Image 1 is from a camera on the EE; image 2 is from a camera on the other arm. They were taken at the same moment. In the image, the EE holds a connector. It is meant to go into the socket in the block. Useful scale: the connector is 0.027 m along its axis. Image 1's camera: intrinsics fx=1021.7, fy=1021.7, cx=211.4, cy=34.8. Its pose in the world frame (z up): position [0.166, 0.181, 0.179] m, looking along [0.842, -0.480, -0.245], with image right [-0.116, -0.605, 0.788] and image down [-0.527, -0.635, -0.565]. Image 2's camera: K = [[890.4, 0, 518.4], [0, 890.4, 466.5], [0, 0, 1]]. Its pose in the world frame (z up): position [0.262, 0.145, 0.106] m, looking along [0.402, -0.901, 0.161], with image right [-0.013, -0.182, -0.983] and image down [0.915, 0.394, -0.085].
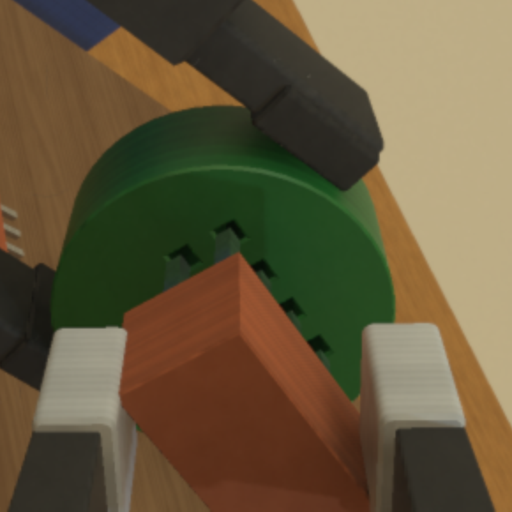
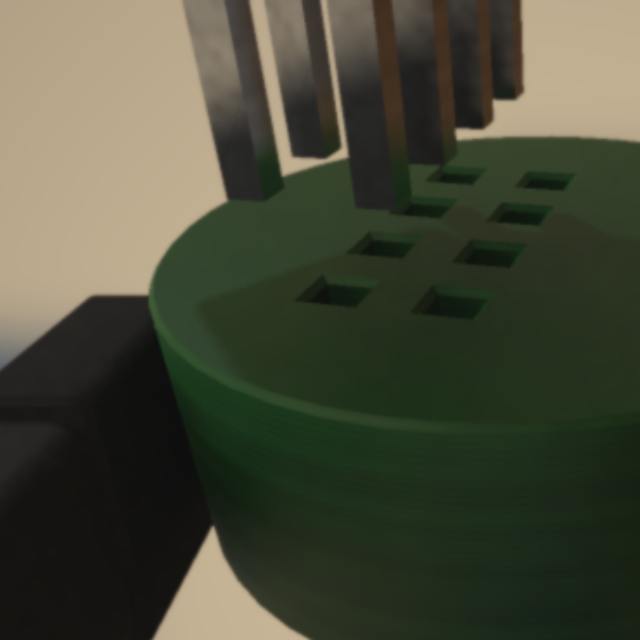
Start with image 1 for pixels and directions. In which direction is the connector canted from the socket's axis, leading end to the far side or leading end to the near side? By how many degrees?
0°

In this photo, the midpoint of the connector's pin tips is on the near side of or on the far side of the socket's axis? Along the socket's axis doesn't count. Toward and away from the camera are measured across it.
Near side

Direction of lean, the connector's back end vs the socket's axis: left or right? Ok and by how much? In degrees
0°

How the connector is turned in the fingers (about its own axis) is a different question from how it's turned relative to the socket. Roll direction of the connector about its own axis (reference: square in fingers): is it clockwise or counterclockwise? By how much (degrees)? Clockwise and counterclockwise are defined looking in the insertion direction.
Counterclockwise, 31°
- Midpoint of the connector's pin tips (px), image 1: x=249, y=313
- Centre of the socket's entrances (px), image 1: x=250, y=305
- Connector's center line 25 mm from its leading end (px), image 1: x=254, y=446
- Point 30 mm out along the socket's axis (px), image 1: x=255, y=459
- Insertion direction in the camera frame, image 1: [0.02, -0.38, 0.93]
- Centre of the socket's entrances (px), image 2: x=455, y=228
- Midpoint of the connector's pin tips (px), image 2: x=397, y=138
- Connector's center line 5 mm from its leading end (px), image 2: x=389, y=57
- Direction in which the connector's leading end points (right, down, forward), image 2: [0.03, 0.81, 0.58]
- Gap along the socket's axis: 7.6 mm
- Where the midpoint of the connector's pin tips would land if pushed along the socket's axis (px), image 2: x=408, y=246
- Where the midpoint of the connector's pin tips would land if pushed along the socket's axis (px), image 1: x=248, y=280

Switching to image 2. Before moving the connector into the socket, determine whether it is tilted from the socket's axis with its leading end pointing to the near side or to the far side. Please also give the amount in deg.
0°

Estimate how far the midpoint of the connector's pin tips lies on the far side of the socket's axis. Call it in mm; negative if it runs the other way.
-2.9

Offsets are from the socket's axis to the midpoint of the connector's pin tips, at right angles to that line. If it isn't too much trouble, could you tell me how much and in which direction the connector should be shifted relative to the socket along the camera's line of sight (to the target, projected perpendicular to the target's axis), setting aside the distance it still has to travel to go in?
2.9 mm away from the camera
